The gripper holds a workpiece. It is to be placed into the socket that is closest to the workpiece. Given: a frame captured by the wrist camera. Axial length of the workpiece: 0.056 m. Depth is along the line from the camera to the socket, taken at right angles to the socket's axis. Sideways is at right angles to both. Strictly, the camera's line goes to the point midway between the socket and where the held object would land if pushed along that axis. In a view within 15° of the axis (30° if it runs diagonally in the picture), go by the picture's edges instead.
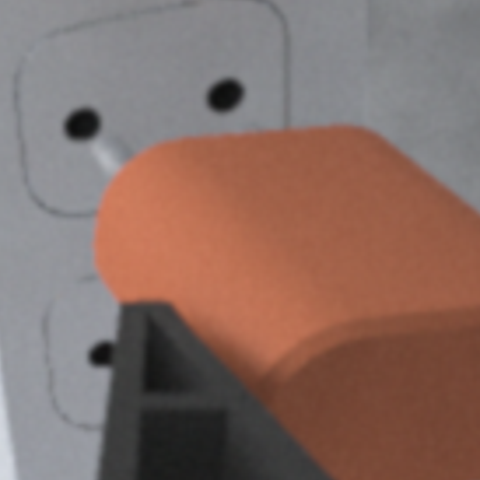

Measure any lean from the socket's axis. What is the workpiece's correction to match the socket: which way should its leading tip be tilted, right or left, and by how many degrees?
Right, 6 degrees
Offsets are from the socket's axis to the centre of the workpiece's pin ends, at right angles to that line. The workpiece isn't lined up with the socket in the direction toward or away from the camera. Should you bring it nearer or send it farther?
Nearer
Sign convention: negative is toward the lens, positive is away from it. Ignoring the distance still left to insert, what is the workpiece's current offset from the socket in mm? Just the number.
1.0
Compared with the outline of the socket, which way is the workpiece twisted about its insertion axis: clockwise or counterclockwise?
It's twisted clockwise.
